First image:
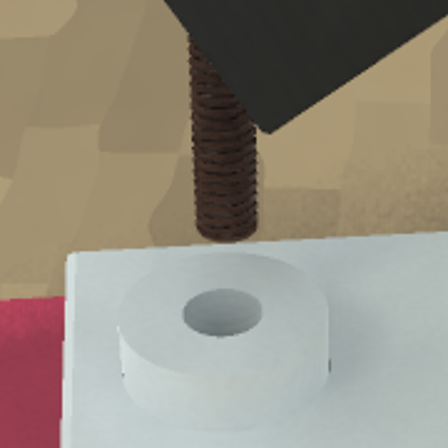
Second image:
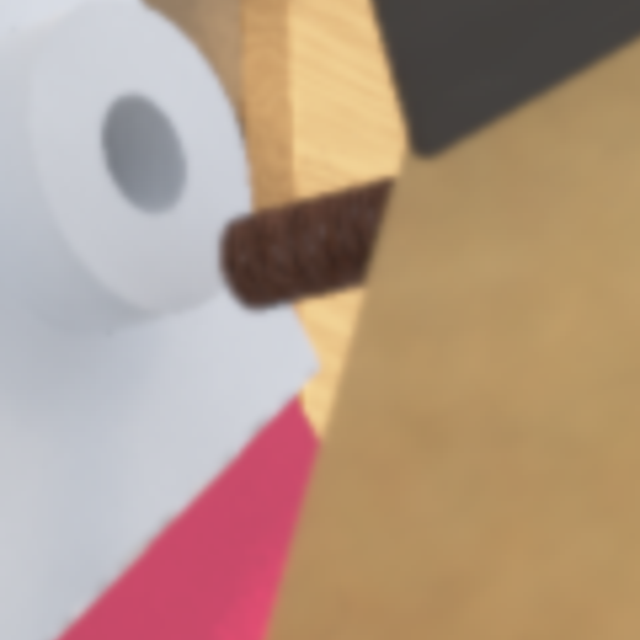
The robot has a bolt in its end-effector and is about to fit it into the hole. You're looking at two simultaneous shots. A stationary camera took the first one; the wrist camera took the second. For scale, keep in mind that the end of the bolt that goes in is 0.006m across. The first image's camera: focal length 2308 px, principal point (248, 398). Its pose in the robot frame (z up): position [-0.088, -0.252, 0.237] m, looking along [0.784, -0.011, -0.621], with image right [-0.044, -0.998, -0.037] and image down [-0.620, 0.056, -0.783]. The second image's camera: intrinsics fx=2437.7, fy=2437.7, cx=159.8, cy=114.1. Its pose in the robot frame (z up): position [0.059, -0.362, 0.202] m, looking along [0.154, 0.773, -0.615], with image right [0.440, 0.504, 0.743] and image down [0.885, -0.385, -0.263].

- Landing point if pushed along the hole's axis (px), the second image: (197, 278)
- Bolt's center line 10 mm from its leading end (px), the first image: (224, 134)
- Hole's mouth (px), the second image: (144, 153)
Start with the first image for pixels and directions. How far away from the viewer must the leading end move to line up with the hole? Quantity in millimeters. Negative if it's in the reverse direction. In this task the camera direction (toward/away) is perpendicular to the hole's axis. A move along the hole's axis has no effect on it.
-8.1
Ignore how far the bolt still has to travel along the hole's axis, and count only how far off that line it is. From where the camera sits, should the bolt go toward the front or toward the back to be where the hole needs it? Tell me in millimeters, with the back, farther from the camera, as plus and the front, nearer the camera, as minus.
-8.1 mm
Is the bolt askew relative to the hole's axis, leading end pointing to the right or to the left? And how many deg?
Left, 1°
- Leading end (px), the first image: (227, 227)
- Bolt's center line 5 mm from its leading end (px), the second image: (314, 247)
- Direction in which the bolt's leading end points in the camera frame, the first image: [0.02, 0.80, 0.60]
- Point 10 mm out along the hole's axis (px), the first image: (217, 222)
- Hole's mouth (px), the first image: (222, 312)
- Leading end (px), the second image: (247, 264)
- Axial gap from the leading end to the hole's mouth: 3.9 mm
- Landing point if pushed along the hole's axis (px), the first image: (228, 261)
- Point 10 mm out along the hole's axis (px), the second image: (275, 109)
